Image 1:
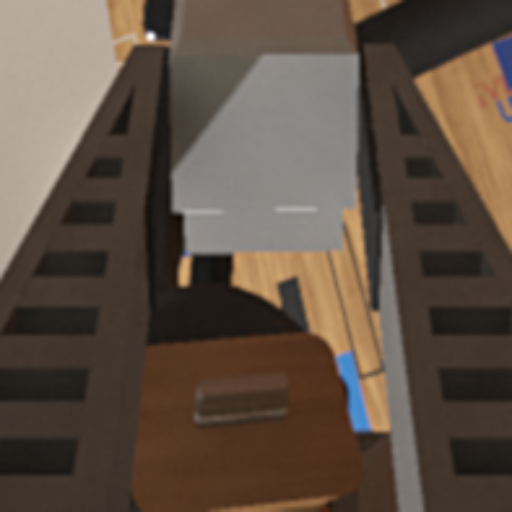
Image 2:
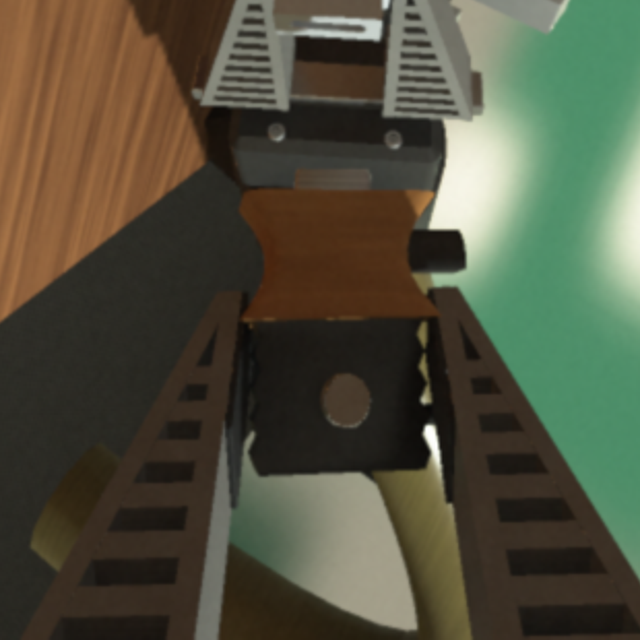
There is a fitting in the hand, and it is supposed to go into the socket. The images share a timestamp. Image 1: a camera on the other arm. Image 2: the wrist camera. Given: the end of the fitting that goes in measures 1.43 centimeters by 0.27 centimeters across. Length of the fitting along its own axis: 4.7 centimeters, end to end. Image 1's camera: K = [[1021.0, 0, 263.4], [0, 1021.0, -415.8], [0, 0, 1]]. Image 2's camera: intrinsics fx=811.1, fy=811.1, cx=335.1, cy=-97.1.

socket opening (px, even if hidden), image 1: [263, 221]
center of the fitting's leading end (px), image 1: [243, 383]
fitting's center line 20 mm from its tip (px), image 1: [232, 491]
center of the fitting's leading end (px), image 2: [332, 170]
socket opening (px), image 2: [327, 27]
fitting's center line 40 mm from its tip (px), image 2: [336, 421]
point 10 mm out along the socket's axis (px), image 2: [323, 73]
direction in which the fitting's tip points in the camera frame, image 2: [-0.02, -0.86, 0.50]
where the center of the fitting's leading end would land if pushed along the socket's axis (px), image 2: [342, 28]
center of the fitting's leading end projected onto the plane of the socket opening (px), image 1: [242, 221]
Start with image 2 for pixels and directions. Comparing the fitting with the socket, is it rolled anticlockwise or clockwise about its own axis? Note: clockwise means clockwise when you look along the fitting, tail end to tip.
clockwise
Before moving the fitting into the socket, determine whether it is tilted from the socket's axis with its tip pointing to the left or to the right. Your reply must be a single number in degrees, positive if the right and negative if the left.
-5.2
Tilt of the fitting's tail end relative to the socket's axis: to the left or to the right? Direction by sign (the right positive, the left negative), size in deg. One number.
5.2
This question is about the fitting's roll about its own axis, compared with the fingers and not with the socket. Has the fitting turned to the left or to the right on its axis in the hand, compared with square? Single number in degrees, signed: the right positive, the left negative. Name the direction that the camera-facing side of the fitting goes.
9.0
